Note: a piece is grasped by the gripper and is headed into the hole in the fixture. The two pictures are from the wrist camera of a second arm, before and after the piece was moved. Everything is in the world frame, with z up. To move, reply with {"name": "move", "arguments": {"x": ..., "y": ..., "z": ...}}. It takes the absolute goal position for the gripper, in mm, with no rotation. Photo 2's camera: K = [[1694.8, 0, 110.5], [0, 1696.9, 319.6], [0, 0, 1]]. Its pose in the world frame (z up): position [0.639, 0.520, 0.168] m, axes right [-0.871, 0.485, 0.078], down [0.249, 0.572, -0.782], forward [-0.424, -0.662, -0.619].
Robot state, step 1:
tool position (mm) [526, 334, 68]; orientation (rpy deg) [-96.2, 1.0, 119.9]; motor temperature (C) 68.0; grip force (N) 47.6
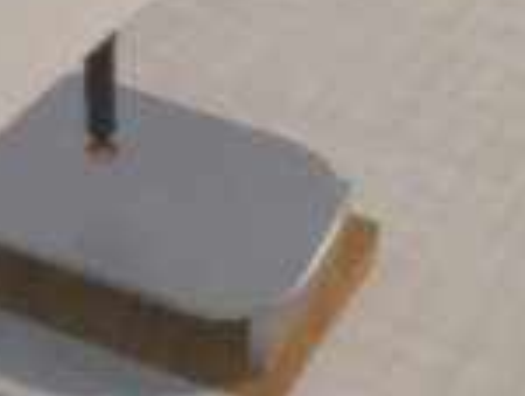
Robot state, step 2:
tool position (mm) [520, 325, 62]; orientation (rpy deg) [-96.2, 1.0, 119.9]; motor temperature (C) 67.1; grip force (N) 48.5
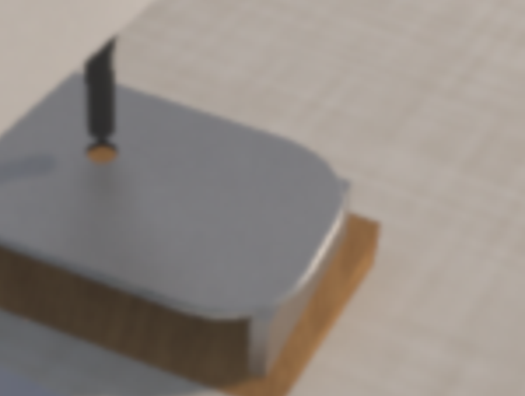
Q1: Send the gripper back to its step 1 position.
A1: {"name": "move", "arguments": {"x": 526, "y": 334, "z": 68}}
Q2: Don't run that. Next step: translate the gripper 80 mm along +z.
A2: {"name": "move", "arguments": {"x": 520, "y": 325, "z": 142}}
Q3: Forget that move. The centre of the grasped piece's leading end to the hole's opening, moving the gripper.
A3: {"name": "move", "arguments": {"x": 519, "y": 324, "z": 57}}
